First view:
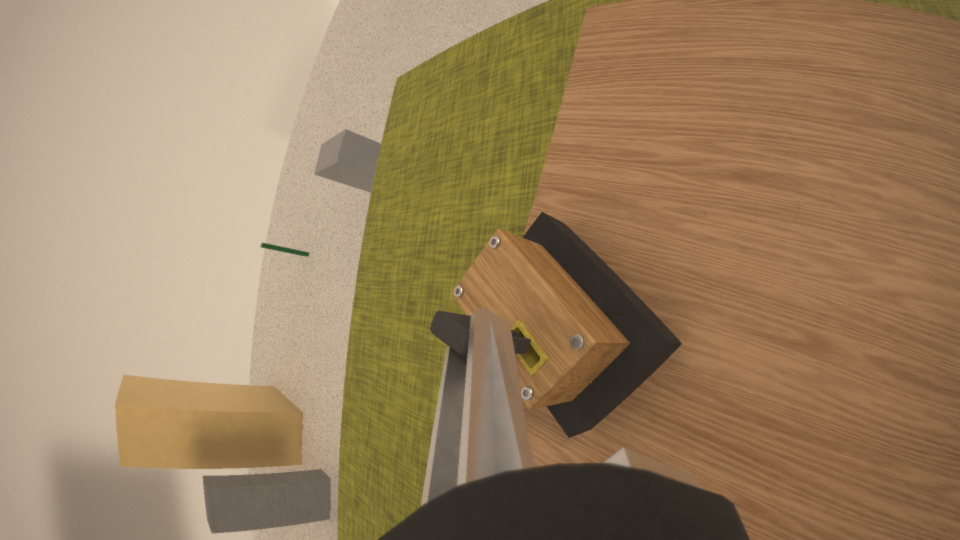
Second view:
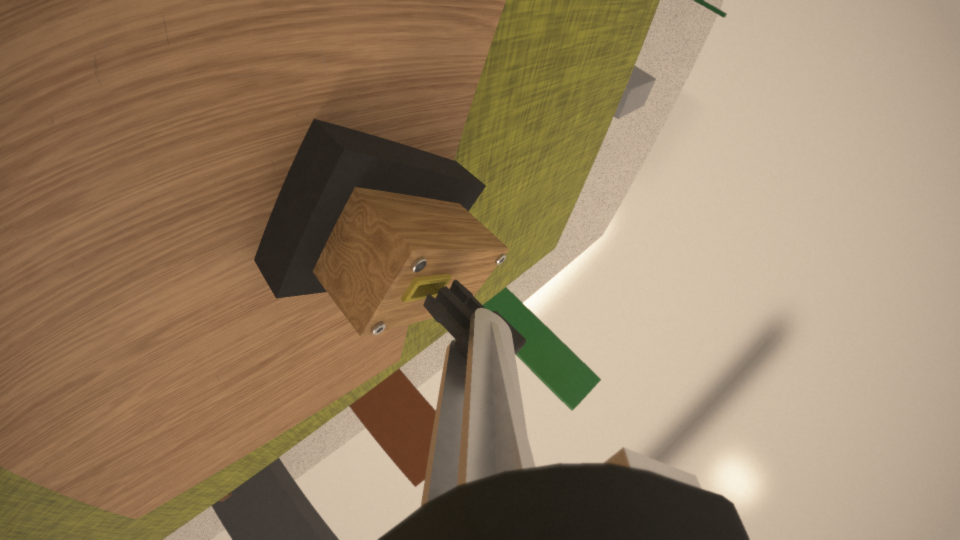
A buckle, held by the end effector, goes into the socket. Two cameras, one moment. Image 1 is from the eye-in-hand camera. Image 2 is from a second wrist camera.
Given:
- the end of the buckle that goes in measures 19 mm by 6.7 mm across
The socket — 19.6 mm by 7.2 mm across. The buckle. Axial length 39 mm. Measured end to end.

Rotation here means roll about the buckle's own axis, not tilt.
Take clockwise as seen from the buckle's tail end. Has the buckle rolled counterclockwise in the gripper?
yes
